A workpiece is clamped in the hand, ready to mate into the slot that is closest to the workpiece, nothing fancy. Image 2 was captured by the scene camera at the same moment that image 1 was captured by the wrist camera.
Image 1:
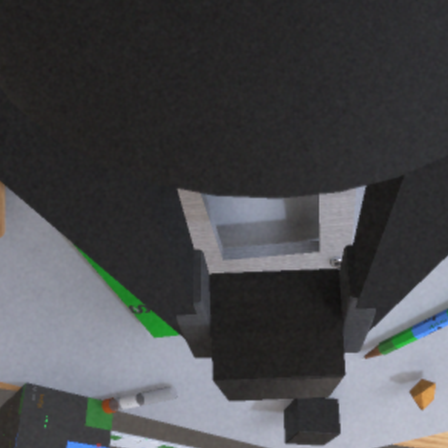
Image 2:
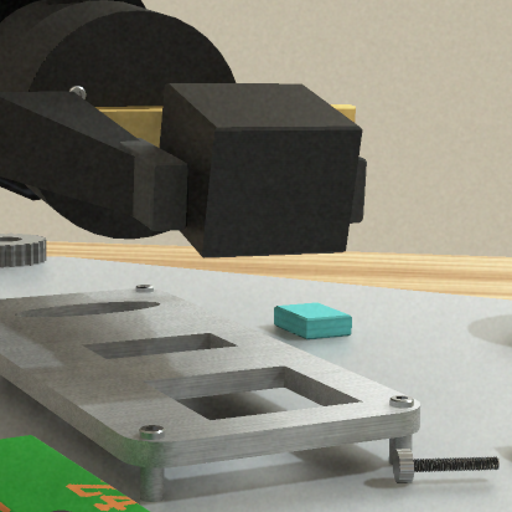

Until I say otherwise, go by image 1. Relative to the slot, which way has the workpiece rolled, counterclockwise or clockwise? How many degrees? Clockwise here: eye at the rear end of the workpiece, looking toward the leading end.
5 deg clockwise

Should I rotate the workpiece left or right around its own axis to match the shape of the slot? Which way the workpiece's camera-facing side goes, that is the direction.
Left

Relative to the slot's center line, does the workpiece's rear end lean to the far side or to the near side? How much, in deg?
13 deg to the far side

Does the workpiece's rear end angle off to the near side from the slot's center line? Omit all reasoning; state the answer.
No

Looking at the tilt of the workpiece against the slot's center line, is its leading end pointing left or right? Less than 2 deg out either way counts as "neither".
neither

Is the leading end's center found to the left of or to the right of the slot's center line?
Right

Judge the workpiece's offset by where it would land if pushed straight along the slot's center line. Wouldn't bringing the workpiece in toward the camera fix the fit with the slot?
No

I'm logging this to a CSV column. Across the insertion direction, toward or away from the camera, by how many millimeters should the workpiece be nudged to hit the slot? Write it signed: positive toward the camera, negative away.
-9

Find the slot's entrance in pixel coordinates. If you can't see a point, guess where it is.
[264, 220]

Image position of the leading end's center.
[274, 294]

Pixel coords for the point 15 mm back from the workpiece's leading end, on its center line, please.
[277, 343]

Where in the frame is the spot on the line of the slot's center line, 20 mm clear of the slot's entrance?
[266, 269]

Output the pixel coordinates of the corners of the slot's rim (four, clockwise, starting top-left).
[196, 181], [318, 169], [320, 252], [222, 260]

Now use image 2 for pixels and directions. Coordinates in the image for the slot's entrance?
[249, 391]

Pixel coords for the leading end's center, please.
[247, 228]

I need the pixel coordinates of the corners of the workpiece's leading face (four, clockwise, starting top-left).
[157, 205], [287, 202], [341, 252], [203, 258]

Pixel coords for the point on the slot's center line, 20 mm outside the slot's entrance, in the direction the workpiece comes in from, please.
[250, 304]

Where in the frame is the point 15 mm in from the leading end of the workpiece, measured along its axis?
[254, 166]

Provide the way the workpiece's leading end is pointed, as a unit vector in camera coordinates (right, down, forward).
[-0.10, 0.92, 0.38]

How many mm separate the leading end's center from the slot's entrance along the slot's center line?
36 mm

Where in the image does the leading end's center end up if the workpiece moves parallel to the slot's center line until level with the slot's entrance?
[246, 381]

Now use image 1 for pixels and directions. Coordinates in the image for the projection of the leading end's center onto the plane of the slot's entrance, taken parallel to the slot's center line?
[271, 199]

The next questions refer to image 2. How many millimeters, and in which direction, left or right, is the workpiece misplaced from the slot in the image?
1 mm, left

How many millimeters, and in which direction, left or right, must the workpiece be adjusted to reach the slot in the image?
1 mm, right
